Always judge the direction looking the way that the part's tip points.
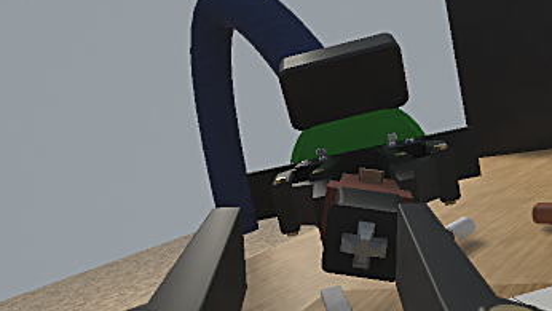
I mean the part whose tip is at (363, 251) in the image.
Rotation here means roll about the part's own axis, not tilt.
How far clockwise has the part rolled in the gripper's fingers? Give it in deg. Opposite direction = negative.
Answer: -19
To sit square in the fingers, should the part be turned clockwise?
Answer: yes
